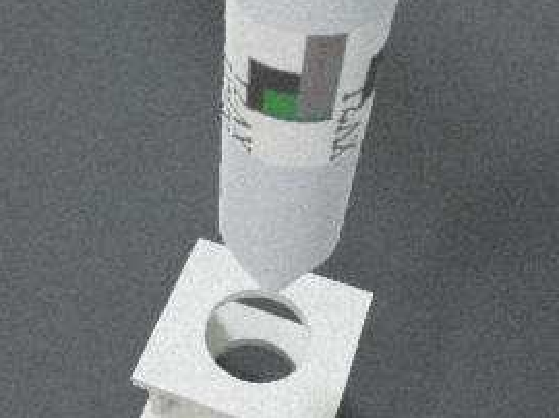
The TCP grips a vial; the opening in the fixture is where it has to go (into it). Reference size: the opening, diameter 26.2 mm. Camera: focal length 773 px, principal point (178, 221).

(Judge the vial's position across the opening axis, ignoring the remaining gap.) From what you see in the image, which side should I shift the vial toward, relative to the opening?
The left

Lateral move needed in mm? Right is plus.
-1.7 mm

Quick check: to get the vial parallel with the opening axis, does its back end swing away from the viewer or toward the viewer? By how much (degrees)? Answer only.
0 degrees

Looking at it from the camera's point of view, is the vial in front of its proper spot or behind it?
behind

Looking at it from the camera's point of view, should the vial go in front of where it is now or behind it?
front

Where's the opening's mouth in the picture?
(257, 334)

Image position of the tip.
(271, 282)

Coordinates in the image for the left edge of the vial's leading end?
(258, 280)

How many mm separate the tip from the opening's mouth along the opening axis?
20.9 mm

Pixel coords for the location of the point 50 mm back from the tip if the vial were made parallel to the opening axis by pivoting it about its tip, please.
(292, 126)

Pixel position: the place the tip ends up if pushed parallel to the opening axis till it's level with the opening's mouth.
(265, 328)
